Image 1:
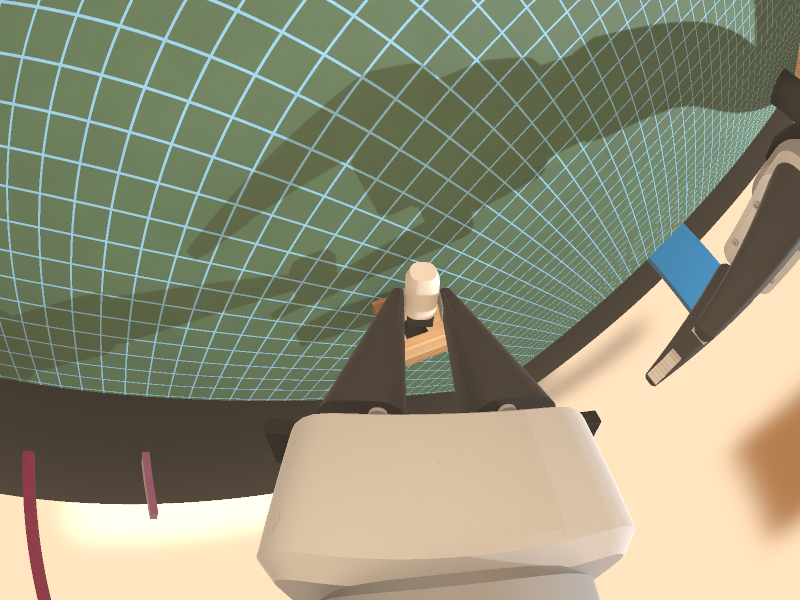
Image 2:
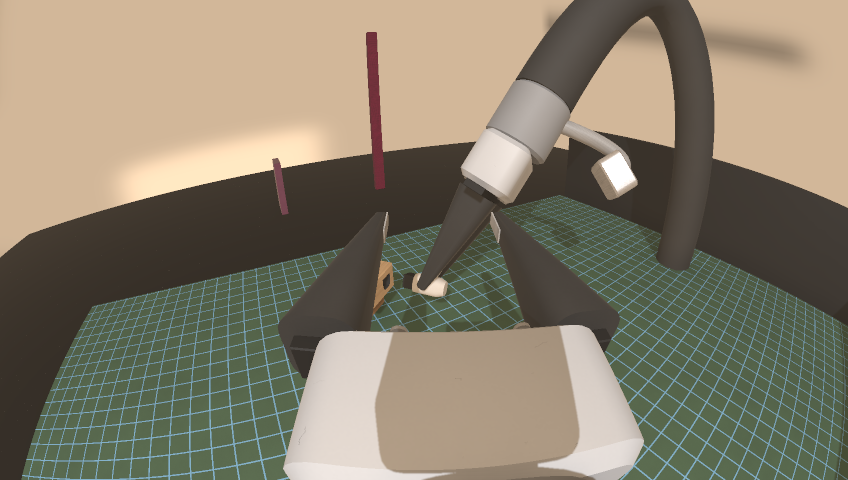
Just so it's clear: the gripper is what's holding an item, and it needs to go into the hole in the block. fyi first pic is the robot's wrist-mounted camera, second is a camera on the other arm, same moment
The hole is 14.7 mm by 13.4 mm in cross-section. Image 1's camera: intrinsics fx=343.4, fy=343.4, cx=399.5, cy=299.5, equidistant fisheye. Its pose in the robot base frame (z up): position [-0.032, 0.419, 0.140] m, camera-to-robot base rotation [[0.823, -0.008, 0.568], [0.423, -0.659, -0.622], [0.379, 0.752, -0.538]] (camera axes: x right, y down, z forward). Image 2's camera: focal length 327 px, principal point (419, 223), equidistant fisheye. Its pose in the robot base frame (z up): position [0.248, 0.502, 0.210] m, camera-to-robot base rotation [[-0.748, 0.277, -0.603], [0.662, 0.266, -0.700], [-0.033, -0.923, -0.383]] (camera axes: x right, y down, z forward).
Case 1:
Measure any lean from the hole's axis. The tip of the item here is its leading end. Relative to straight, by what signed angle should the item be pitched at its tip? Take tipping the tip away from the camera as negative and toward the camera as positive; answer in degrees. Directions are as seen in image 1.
-2.3°
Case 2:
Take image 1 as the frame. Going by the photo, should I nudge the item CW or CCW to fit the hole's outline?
Nudge it 22.3° CCW.
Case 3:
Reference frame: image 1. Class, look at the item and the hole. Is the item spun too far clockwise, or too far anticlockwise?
clockwise
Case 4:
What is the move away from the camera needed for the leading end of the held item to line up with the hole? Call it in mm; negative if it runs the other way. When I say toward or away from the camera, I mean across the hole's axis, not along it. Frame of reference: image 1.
6.2
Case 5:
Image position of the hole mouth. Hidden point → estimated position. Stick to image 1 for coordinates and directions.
(413, 326)
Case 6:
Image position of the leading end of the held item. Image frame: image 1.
(419, 317)
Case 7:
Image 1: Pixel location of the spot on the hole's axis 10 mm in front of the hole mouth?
(414, 318)
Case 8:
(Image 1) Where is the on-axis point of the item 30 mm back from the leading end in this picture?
(422, 283)
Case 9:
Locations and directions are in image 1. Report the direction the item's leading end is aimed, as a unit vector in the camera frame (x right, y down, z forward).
[0.00, 0.62, 0.79]
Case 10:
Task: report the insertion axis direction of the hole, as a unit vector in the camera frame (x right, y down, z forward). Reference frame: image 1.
[-0.01, 0.59, 0.81]
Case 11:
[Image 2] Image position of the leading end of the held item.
(405, 279)
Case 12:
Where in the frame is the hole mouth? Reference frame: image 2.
(386, 282)
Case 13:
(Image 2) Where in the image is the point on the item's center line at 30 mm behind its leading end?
(435, 286)
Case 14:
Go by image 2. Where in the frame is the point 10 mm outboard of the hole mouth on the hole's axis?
(395, 284)
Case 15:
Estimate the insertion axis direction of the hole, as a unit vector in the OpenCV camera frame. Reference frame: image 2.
[-0.93, -0.11, 0.36]
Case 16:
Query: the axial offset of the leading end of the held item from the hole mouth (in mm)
20.6 mm
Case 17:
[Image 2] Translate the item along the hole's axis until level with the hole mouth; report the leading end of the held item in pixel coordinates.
(386, 276)
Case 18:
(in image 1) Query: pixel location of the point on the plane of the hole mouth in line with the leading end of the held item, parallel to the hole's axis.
(417, 335)
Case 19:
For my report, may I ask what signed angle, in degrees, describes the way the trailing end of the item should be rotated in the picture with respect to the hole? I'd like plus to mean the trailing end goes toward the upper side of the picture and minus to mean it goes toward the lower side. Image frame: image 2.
+2.2°
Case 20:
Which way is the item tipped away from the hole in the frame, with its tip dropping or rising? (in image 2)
rising
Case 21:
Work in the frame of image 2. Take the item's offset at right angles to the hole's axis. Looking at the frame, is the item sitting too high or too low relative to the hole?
Too high
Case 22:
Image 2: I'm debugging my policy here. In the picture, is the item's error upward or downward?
Upward
